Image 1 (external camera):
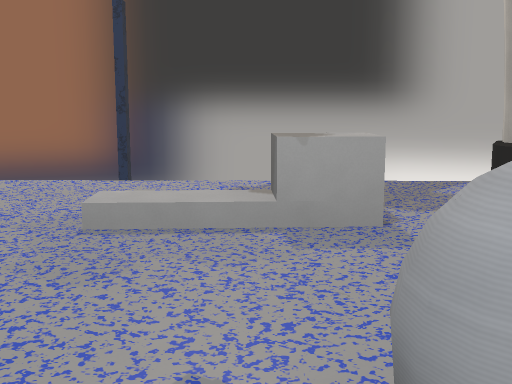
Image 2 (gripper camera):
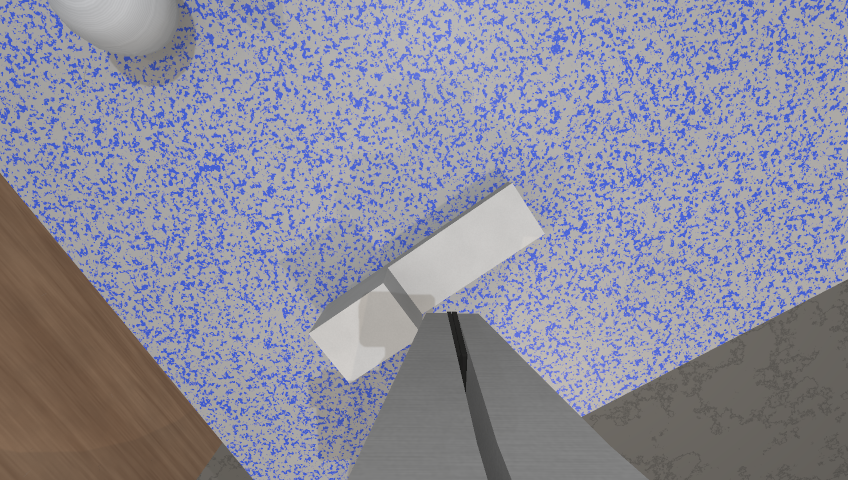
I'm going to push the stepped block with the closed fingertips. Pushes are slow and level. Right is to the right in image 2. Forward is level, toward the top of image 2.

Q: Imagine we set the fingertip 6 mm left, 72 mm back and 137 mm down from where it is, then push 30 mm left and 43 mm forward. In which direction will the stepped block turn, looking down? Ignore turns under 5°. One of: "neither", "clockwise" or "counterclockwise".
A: clockwise
